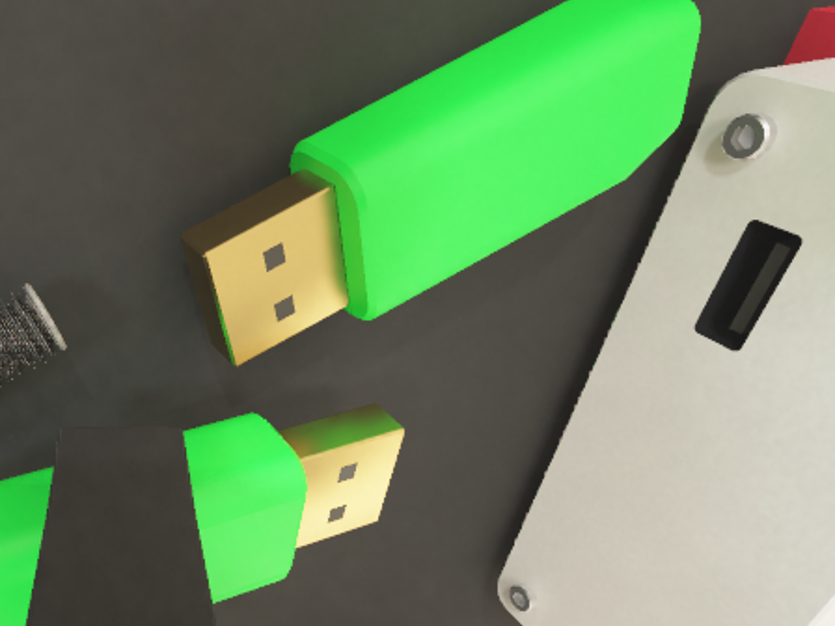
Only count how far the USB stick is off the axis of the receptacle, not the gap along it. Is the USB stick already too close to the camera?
No
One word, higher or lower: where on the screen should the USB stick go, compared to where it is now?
higher
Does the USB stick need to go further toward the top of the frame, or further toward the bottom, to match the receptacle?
Further toward the top
